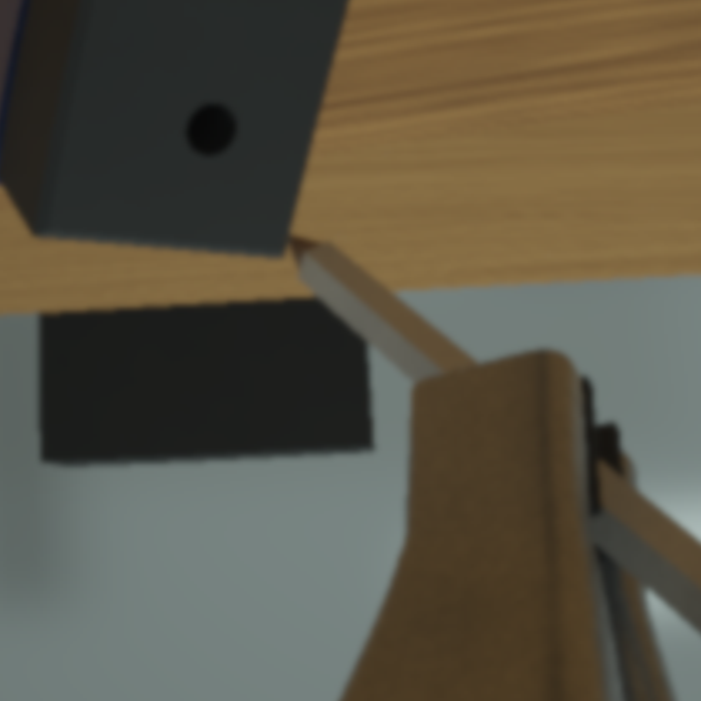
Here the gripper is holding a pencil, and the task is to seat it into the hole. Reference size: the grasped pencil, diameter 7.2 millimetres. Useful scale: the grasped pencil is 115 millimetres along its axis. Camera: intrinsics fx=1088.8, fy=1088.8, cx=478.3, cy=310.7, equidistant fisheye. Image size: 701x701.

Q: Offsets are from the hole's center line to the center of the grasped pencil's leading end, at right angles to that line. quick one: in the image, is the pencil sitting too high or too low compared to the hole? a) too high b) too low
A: b
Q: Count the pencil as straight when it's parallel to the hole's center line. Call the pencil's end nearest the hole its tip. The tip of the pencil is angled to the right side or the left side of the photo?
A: It is angled to the left side.
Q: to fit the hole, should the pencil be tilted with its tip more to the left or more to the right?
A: right
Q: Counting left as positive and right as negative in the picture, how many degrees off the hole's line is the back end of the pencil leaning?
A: -2°
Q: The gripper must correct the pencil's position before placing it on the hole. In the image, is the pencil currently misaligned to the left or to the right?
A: To the right
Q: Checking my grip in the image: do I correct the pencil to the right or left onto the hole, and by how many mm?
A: Left, 2 mm
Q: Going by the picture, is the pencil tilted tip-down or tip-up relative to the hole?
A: tip-up
